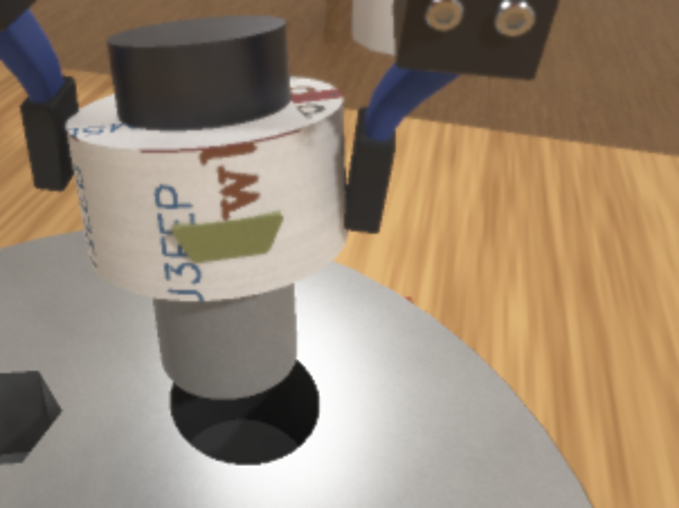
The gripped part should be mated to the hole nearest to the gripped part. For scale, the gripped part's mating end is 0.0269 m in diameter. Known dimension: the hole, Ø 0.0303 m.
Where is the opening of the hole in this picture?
(244, 397)
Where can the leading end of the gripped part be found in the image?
(230, 356)
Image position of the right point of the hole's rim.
(320, 398)
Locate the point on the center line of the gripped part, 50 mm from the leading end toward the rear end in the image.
(204, 111)
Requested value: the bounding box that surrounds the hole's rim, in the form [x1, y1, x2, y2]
[169, 340, 320, 465]
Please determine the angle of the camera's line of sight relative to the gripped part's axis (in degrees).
55°
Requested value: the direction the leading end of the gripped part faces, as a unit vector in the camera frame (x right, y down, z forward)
[0.10, 0.94, 0.31]
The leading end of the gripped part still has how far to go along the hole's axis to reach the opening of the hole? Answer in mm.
9.4 mm
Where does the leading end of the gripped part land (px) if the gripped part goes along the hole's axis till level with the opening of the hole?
(230, 388)
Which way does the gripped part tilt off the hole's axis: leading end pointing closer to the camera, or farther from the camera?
Closer
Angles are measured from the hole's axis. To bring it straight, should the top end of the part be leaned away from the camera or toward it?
Lean it 12 degrees toward the camera.
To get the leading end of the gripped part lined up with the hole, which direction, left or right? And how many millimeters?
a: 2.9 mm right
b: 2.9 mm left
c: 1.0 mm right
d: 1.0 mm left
a
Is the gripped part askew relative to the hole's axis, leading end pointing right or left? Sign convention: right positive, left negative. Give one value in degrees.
5
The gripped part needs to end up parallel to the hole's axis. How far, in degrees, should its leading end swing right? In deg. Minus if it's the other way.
-5
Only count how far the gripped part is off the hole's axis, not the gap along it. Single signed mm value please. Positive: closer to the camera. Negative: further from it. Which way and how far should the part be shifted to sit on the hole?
2.1
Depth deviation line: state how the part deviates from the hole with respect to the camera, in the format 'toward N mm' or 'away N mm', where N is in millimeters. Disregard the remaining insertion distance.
away 2.1 mm
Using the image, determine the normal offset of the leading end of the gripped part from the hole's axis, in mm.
3.6 mm
